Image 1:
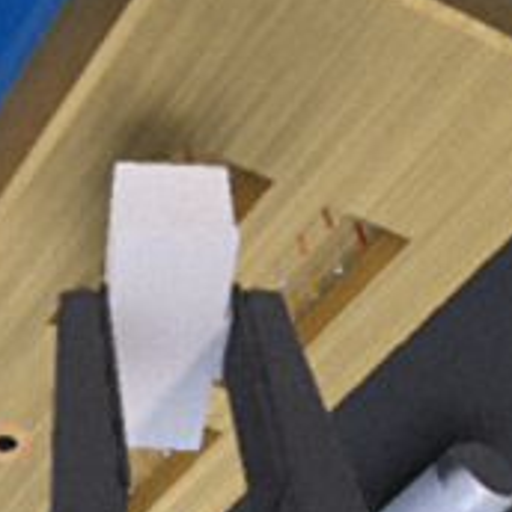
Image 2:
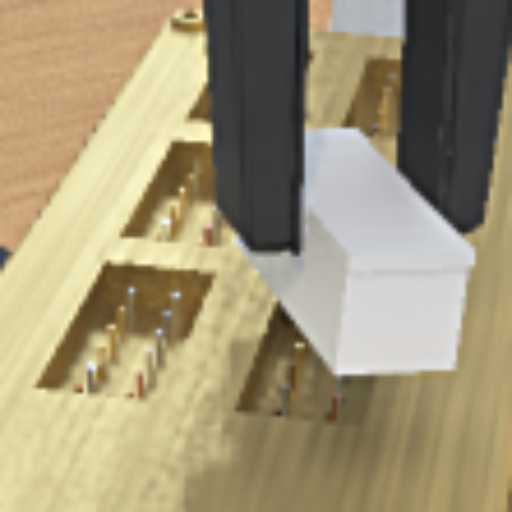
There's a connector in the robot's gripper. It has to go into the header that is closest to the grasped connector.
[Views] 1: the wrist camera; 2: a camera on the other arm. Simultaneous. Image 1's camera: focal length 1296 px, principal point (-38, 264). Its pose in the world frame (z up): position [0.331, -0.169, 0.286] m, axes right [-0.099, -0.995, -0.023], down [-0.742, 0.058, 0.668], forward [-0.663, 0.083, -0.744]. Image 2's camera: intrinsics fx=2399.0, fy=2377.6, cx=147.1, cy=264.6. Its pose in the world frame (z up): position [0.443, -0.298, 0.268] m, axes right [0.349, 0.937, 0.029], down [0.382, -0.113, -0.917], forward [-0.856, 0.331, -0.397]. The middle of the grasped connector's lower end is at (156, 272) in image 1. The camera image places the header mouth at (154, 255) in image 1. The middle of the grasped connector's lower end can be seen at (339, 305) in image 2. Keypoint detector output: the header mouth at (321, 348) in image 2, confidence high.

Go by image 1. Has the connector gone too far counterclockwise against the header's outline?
Yes
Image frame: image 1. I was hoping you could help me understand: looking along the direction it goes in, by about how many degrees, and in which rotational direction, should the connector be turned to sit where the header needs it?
26° clockwise
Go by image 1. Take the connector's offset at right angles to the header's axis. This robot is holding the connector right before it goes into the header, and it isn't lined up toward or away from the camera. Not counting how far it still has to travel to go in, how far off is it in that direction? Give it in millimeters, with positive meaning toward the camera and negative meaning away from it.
+3.4 mm
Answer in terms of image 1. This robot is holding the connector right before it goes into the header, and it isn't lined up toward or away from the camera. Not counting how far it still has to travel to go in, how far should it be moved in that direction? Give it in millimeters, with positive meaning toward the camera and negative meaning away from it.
-3.4 mm
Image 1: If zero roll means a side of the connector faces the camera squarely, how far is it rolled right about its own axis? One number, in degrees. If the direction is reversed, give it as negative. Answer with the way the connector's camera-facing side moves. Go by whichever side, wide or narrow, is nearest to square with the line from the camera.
8
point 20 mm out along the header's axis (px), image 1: (167, 352)
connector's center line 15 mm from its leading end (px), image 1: (160, 346)
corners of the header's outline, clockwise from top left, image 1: (183, 141), (275, 180), (129, 354), (45, 323)
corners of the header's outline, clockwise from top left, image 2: (283, 280), (398, 292), (363, 426), (234, 411)
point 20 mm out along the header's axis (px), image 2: (330, 199)
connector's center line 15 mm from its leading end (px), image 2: (352, 191)
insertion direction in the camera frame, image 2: [-0.03, 0.92, 0.40]
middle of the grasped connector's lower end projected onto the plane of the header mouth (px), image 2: (335, 359)
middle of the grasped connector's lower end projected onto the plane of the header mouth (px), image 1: (151, 239)
